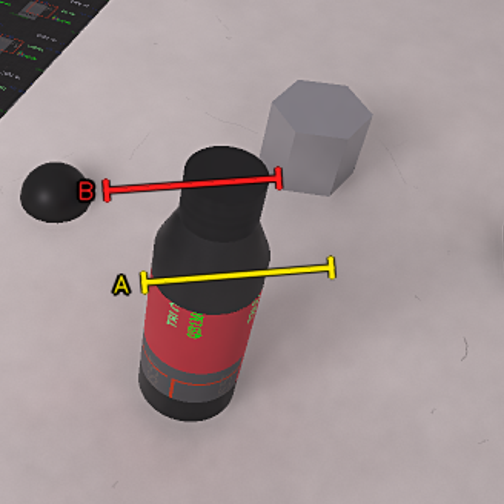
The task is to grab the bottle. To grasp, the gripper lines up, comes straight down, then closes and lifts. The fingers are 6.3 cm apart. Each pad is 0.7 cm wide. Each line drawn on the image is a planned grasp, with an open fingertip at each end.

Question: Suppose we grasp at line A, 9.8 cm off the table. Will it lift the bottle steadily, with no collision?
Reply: No
